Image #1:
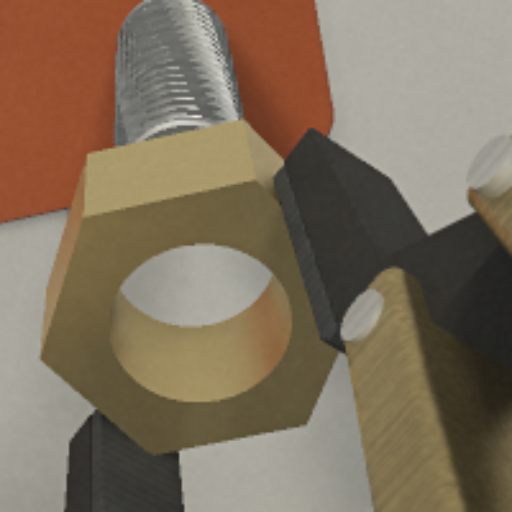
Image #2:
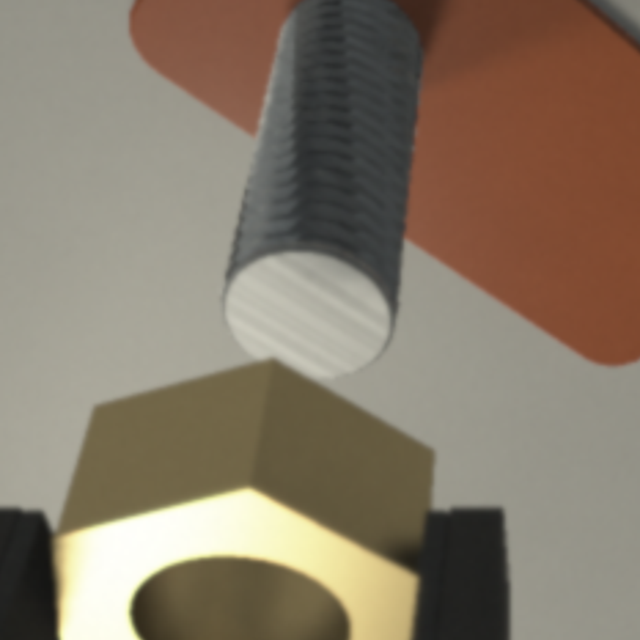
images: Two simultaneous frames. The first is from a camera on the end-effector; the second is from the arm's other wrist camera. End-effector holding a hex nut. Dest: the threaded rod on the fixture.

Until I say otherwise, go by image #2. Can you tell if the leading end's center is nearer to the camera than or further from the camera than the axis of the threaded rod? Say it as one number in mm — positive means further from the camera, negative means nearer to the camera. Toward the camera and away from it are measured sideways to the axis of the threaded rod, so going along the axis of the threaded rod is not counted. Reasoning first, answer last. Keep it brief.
Image #2: leading end at [264, 491], threaded rod at [308, 318]
Image #1: leading end at [193, 254], threaded rod at [185, 186]
Let g be the gap along the axis, d the offset away from image #2's camera, and s the offset to the right in image #2
s ≈ -1.4 mm
In image #2 it looks 17.8 mm out along the axis: 0.65 g + 0.76 d + 0.01 s = 17.8
In image #1 it looks 8.3 mm out along the axis: 0.42 g - 0.76 d + 0.5 s = 8.3
Solving: g = 25.1 mm, d = 2.0 mm
=> 2.0
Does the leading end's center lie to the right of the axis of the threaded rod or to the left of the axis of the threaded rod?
left
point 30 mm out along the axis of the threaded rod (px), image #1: [196, 292]
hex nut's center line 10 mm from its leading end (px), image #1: [197, 295]
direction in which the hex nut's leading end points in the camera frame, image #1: [0.00, -0.52, 0.86]
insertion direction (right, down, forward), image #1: [-0.01, -0.52, 0.86]
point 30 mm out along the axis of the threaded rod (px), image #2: [275, 516]
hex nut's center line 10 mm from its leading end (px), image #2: [251, 567]
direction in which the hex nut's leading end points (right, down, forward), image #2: [-0.04, -0.74, 0.67]
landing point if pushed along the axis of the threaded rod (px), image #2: [292, 329]
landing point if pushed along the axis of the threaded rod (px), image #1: [184, 169]
